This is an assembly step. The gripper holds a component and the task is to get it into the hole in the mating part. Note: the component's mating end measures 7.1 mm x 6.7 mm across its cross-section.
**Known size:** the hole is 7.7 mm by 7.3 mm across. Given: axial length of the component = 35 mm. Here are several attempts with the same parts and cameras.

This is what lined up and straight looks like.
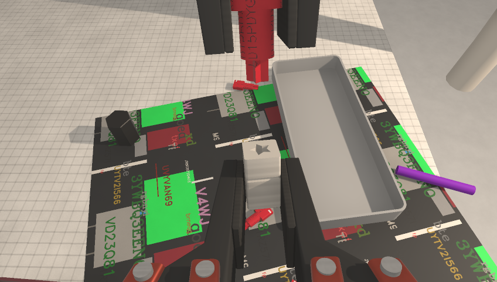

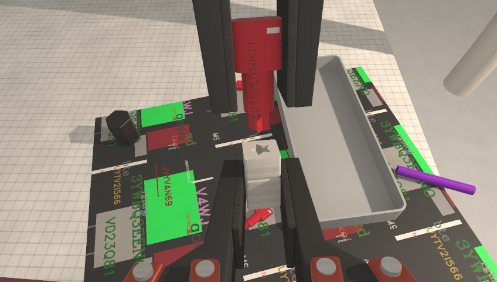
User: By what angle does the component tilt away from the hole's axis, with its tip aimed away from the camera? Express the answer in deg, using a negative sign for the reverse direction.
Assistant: 0

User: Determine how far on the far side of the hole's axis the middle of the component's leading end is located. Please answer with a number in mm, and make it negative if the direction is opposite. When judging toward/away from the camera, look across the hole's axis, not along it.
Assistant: -0.1

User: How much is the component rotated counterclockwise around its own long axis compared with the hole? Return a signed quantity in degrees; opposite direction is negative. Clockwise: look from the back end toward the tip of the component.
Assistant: 0

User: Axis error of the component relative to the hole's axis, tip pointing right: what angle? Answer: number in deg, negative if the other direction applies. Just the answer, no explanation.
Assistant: 0

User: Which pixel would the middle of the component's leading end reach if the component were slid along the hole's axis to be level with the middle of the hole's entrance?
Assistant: (260, 149)

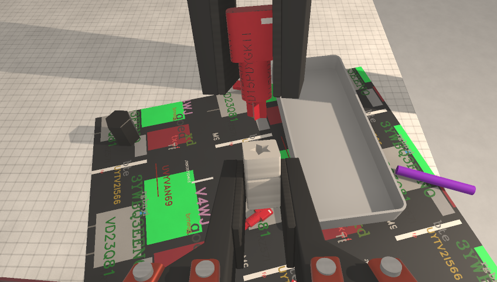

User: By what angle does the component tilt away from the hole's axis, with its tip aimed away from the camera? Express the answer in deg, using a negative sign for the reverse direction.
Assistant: 5

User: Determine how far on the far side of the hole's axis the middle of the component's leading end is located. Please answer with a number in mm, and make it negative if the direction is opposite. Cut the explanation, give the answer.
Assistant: 4.4

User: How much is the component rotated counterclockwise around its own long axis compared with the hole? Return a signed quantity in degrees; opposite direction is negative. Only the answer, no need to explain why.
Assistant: -6

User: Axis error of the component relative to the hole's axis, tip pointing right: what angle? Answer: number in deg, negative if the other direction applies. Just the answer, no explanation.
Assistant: 1

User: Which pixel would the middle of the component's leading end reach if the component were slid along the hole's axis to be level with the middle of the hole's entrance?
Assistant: (259, 142)

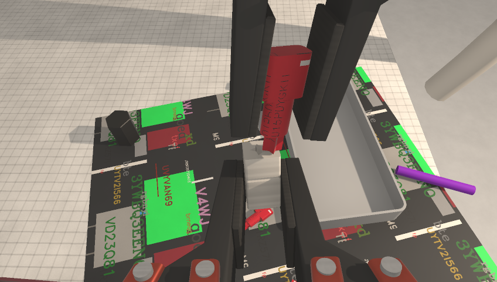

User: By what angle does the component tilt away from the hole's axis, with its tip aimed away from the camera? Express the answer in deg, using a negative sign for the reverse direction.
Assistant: 6

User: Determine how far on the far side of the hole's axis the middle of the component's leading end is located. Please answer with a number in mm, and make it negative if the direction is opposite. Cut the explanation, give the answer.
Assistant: -0.7

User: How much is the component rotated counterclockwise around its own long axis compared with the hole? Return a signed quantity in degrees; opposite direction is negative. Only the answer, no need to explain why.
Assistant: 22

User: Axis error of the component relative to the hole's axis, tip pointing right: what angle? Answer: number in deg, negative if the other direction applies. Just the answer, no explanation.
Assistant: -8

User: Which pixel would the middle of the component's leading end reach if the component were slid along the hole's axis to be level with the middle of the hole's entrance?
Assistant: (271, 149)
